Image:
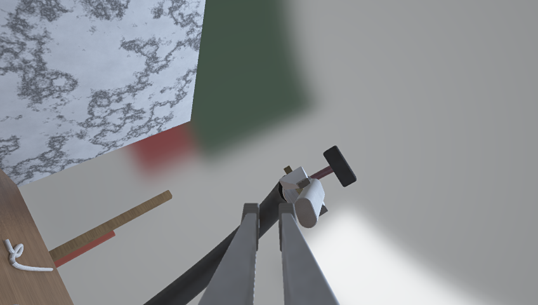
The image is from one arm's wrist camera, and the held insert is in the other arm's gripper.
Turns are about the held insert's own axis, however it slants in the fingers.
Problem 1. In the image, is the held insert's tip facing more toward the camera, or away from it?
Toward
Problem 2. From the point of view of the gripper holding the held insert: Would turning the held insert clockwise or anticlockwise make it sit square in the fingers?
Clockwise
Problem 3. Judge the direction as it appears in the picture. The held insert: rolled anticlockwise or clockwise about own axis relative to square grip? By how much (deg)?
11 degrees clockwise
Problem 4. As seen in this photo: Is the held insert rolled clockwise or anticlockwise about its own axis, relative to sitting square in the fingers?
Clockwise
